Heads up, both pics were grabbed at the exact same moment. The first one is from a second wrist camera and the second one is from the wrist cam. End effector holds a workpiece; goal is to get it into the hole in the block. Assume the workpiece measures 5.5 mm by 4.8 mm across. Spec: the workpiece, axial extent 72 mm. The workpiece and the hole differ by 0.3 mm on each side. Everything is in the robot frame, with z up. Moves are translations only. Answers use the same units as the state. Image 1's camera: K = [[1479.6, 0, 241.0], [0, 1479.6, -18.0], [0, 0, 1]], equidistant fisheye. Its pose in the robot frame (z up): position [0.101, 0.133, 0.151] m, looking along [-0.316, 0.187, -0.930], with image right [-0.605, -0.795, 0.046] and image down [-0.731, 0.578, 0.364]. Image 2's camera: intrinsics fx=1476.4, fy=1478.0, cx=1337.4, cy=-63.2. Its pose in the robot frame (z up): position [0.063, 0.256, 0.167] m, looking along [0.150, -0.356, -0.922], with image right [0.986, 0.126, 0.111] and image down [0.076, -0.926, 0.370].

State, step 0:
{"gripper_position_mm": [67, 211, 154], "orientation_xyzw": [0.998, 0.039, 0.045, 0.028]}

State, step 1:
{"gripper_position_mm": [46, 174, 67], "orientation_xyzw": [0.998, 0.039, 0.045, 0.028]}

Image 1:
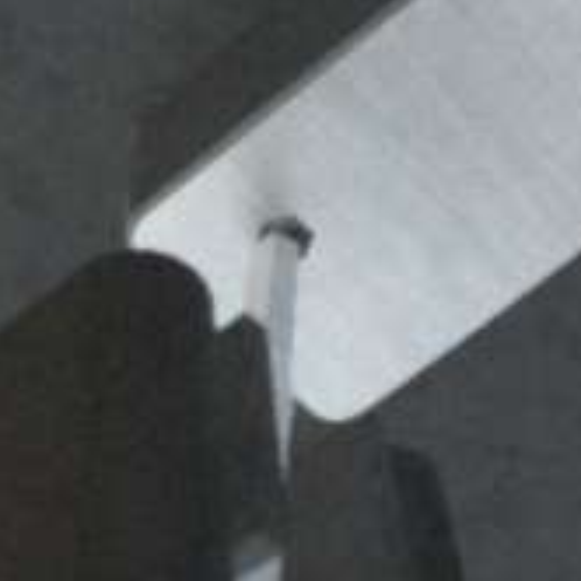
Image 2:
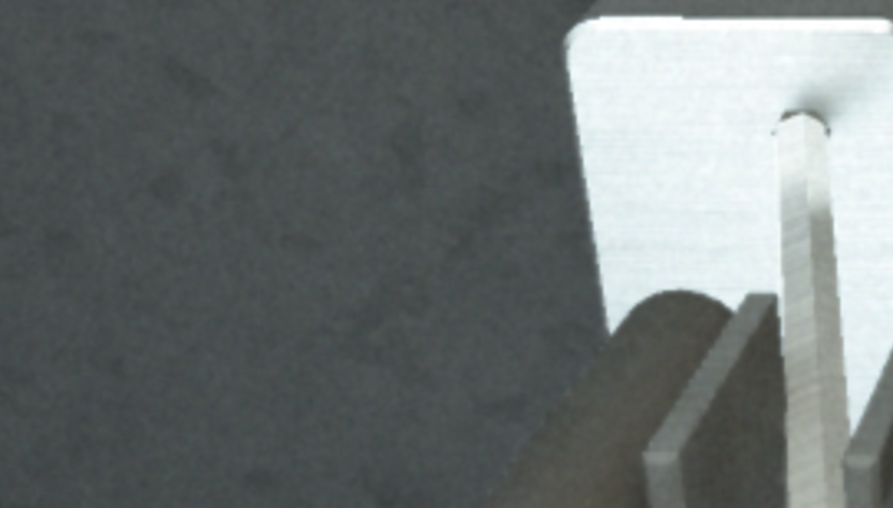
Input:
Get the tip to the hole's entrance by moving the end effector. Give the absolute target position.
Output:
[46, 173, 65]

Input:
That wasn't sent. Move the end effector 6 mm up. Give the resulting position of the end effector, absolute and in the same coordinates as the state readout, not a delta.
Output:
[46, 174, 73]

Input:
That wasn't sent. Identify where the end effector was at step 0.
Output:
[67, 211, 154]
